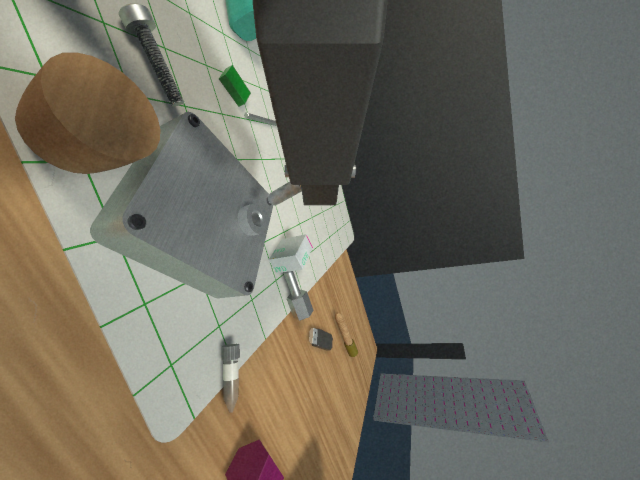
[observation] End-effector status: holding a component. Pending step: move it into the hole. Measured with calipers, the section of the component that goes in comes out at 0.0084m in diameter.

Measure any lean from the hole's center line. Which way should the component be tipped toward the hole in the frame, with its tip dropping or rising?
rising
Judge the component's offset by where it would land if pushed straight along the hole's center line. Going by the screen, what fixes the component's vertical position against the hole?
Bring it lower
